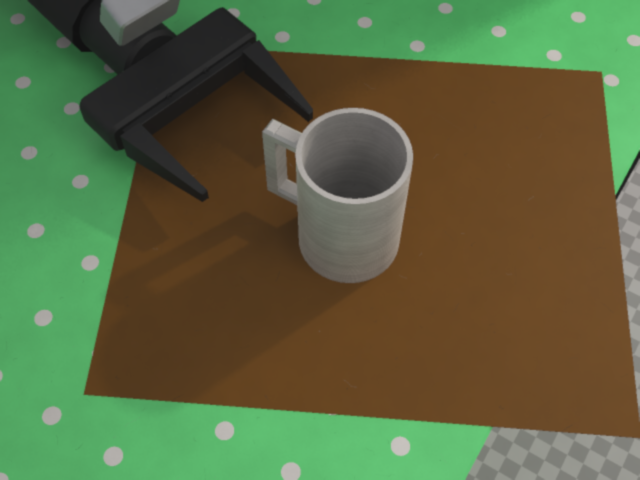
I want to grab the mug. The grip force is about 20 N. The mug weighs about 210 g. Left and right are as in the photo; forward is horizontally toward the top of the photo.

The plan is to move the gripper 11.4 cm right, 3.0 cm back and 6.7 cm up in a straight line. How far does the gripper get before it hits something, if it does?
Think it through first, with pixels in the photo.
Path of the gripper's tip: [259, 155] to [436, 131]
Height above the table: 2.8 cm to 9.5 cm
After 7.4 cm, a finger hits the mug at [297, 180].
Answer: About 7.4 cm
